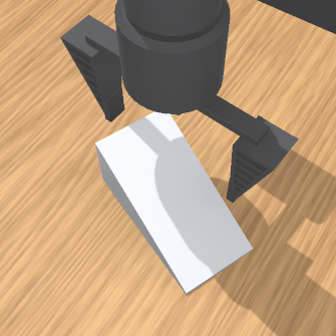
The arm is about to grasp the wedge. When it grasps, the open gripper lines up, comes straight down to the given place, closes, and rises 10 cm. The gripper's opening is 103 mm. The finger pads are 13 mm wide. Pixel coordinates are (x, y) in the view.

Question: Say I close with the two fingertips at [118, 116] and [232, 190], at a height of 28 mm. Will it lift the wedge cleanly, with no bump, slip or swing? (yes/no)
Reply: no
